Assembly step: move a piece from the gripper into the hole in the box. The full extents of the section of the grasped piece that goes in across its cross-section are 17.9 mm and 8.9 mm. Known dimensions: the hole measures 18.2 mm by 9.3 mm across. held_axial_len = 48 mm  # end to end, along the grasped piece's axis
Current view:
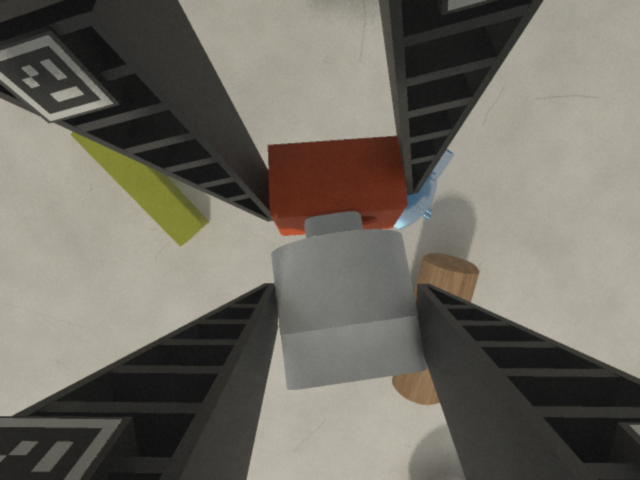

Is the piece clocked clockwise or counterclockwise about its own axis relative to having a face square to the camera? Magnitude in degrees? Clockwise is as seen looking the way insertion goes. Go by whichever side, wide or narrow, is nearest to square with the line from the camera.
clockwise, 3°
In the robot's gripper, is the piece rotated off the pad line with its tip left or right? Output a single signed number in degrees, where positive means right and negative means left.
-8
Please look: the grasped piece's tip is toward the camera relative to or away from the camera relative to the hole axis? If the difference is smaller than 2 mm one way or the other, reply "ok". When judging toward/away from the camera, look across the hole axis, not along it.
toward
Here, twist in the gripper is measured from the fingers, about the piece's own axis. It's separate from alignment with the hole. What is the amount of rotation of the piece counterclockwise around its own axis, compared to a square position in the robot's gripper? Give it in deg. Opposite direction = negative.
0
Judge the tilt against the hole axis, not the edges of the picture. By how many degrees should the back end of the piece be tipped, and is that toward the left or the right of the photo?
4°, toward the left.
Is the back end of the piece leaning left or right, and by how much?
Right, 4°
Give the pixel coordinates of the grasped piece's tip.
(332, 217)
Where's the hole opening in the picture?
(349, 221)
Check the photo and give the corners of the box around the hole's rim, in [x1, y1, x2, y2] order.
[322, 216, 376, 226]
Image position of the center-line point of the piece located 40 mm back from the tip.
(352, 349)
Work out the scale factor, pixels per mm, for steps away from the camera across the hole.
0.8
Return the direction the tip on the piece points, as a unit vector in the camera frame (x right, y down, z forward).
[-0.14, -0.96, 0.23]
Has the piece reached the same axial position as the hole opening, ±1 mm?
yes
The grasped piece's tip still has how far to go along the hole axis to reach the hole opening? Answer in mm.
0.8 mm
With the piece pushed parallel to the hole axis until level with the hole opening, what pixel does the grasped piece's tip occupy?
(331, 215)
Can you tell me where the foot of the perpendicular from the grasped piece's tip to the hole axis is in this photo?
(349, 224)
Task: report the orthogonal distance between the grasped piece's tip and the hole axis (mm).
10.7 mm
